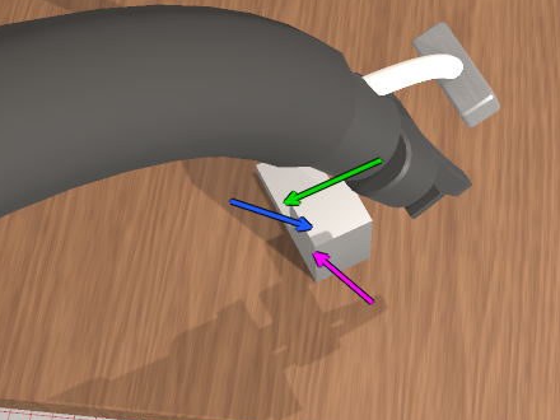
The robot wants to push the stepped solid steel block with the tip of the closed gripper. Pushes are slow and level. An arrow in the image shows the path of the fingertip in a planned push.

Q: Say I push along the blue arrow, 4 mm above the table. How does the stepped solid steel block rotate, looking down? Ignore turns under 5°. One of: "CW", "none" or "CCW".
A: CW
